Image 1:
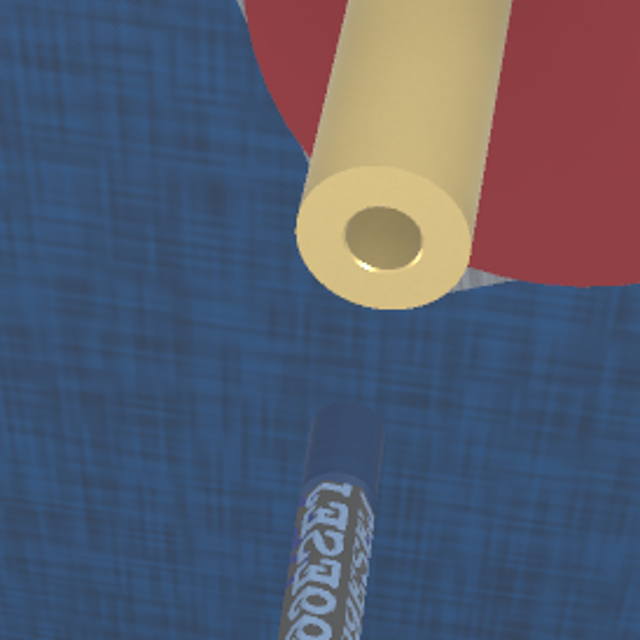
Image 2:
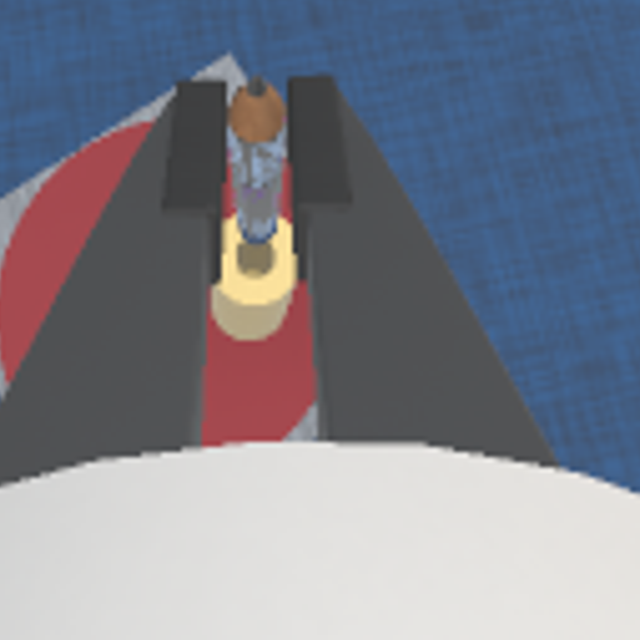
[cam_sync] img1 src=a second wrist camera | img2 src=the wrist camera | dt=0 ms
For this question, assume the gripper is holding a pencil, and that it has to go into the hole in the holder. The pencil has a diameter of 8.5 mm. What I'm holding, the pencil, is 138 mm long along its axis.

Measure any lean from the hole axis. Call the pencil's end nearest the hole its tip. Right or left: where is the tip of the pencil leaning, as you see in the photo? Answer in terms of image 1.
left
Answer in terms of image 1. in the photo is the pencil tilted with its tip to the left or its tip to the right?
left
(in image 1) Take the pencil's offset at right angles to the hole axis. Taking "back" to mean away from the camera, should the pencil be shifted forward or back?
forward
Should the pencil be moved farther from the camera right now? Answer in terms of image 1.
No
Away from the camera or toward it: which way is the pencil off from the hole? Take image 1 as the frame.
away
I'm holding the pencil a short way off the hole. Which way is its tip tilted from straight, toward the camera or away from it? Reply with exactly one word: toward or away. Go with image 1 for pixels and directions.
away
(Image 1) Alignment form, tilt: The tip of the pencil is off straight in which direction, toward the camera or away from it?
The tip is off straight by 5° away from the camera.
